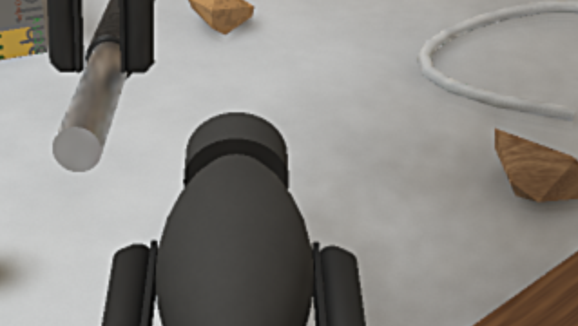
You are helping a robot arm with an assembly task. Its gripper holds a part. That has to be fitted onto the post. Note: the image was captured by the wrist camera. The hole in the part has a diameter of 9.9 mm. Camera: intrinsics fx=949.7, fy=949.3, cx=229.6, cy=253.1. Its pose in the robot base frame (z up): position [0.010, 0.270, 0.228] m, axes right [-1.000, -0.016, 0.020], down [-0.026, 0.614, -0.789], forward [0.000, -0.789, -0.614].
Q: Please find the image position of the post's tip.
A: (76, 150)
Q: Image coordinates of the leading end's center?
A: (236, 155)
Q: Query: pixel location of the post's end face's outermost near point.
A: (80, 127)
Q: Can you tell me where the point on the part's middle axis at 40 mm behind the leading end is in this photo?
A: (234, 304)
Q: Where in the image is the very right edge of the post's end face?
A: (101, 155)
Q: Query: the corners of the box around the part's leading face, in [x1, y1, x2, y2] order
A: [186, 111, 287, 195]
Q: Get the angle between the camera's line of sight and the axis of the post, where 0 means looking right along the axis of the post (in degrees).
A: 26°
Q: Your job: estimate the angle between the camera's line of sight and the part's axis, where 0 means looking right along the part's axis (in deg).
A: 34°
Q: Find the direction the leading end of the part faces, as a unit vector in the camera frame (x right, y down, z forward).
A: [0.01, -0.64, 0.77]
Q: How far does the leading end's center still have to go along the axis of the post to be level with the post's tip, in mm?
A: 2.3 mm
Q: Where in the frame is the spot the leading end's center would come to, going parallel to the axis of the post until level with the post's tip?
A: (236, 149)
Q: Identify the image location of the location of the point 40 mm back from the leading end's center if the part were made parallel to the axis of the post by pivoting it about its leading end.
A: (234, 268)
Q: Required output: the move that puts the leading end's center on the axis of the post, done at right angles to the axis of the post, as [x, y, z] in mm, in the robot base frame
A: [29.5, 0.1, -0.9]
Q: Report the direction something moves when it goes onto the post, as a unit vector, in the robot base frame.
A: [0.00, -0.99, -0.14]
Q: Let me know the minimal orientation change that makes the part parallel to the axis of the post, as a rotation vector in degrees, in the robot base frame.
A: [10, 0, 0]
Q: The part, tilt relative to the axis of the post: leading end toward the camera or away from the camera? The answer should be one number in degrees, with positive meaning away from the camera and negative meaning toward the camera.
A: -10
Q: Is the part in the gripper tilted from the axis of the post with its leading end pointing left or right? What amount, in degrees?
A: left, 2°
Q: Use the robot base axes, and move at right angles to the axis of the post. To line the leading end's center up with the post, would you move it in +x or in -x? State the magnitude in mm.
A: +x, 29.5 mm
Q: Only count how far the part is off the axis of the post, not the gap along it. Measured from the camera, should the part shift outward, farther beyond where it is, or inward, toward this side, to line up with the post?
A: Outward
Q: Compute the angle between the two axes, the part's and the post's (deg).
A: 10°
